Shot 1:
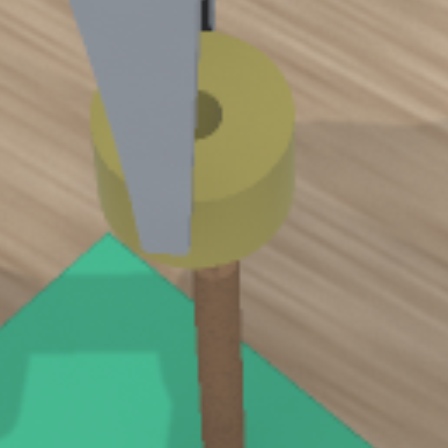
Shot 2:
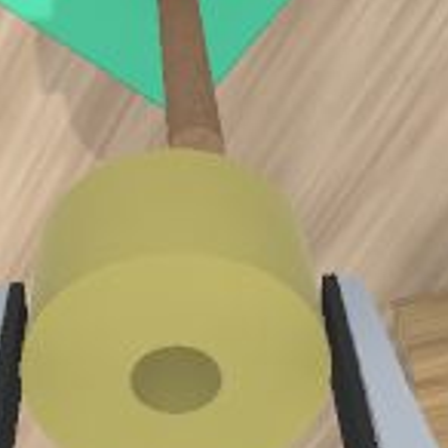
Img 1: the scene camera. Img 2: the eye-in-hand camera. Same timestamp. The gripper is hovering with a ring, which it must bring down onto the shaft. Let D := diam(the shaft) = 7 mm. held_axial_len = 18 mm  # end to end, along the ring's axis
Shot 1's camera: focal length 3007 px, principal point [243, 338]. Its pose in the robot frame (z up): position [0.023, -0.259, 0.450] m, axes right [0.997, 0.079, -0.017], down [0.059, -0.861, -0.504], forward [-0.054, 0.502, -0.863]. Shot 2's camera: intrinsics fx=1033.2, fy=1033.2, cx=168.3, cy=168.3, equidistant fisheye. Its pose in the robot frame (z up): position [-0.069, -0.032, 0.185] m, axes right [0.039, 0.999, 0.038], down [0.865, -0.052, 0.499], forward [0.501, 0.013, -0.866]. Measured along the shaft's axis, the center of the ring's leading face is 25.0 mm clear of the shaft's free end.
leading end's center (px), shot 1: [196, 184]
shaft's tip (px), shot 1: [214, 255]
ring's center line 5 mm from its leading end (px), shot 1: [195, 165]
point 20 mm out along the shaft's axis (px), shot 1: [211, 180]
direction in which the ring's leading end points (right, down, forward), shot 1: [0.02, 0.48, 0.88]
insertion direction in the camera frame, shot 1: [0.02, 0.50, 0.86]
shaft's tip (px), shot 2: [197, 157]
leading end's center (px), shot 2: [172, 265]
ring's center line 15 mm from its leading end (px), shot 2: [175, 361]
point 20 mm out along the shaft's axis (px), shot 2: [209, 248]
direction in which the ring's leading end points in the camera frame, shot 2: [-0.01, -0.50, 0.87]
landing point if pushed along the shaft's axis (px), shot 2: [164, 147]
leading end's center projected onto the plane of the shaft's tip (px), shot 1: [201, 277]
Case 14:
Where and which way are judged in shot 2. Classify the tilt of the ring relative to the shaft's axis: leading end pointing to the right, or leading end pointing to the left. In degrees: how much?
right, 1.4°
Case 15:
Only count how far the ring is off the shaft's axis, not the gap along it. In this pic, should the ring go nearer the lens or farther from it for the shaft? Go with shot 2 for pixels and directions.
Farther
